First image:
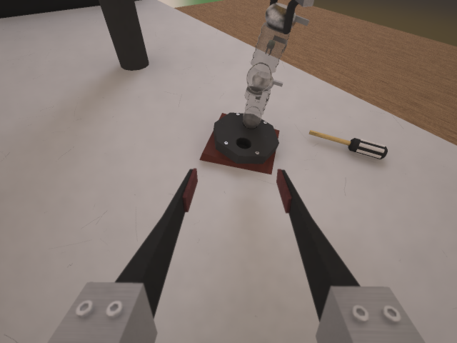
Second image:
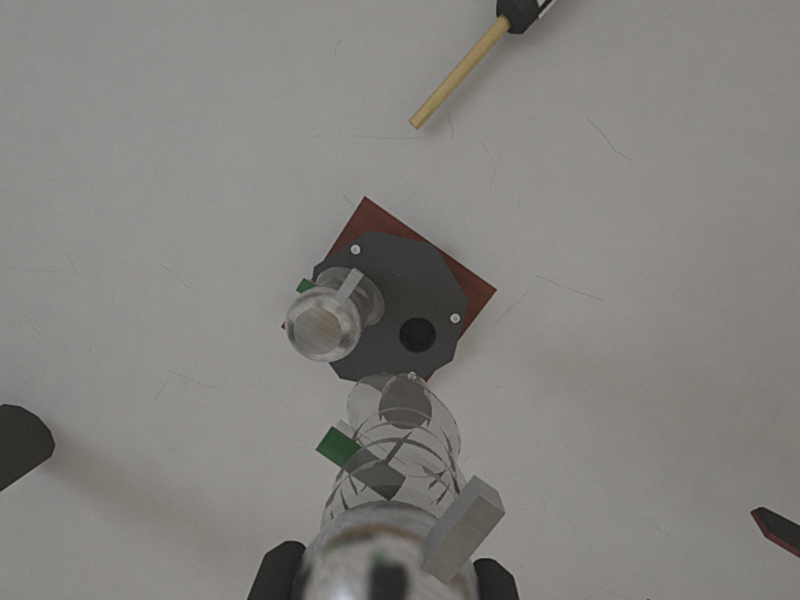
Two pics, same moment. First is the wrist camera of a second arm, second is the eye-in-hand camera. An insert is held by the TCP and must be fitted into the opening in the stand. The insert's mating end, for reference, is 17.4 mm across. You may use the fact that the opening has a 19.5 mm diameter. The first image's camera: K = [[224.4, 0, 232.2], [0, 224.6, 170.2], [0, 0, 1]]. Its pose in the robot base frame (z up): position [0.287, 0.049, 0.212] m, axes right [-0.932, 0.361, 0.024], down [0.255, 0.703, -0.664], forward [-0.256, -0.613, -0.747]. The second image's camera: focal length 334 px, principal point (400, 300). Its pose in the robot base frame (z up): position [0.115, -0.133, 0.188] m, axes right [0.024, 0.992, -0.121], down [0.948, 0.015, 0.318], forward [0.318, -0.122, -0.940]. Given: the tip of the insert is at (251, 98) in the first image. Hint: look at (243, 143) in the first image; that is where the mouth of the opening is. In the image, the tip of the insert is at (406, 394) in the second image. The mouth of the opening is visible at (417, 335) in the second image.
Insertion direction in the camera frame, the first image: [-0.18, 0.62, 0.76]
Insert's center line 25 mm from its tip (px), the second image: (403, 426)
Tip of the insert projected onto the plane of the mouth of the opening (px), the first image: (240, 140)
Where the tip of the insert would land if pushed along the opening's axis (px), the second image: (408, 340)
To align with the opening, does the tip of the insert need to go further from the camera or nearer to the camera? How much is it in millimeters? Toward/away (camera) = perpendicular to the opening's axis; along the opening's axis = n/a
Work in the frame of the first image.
2 mm nearer
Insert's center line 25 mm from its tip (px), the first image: (259, 76)
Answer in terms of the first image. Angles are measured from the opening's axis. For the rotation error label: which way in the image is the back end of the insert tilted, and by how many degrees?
Right, 4°
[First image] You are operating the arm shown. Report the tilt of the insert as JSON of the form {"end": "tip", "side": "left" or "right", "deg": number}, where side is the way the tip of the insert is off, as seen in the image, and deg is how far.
{"end": "tip", "side": "left", "deg": 4}
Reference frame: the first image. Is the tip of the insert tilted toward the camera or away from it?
toward
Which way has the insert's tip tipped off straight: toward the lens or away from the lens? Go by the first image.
Toward the lens, by 4°.
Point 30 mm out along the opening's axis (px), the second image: (418, 354)
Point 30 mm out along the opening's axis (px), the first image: (249, 124)
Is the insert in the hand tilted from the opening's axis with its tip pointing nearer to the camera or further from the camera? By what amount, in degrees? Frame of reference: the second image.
6 deg further
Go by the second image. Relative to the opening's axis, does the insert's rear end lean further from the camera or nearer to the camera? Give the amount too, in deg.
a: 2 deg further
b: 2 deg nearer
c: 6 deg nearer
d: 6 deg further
c
